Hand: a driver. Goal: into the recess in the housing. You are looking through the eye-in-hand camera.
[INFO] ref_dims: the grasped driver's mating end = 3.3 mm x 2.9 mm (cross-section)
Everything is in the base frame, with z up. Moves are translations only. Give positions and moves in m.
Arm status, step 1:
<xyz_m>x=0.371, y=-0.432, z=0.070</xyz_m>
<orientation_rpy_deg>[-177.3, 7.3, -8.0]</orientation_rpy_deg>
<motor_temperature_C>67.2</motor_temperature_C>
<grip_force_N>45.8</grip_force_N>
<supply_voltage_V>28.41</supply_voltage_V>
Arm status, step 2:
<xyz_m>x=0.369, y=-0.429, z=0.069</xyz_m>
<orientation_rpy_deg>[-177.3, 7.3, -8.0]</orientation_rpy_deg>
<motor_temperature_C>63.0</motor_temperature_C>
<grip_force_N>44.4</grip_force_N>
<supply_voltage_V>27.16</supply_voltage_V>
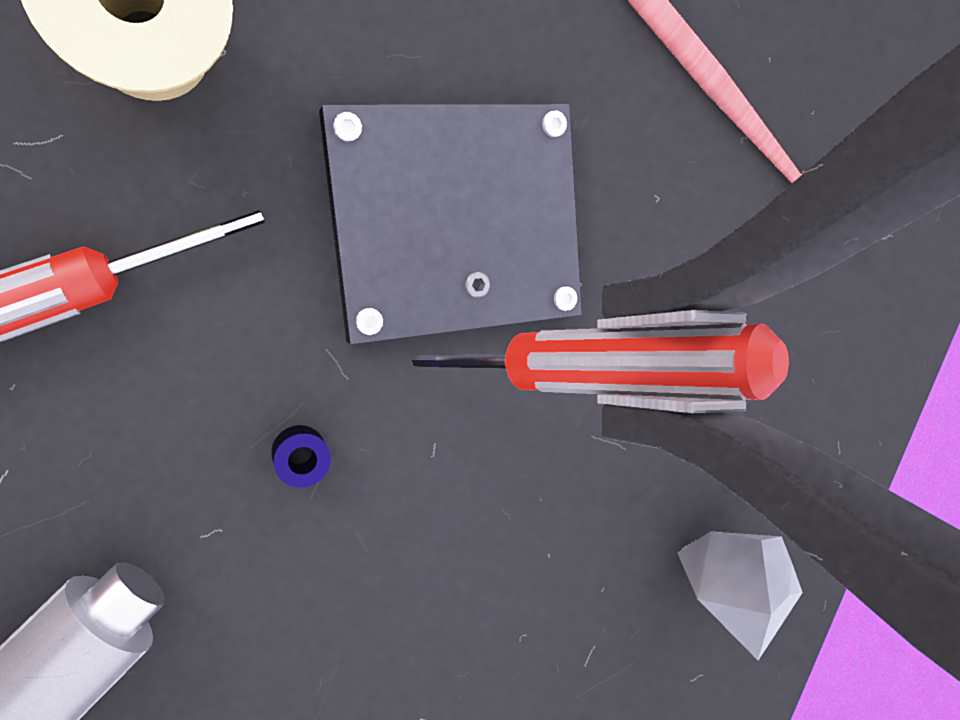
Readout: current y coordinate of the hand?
-0.429 m
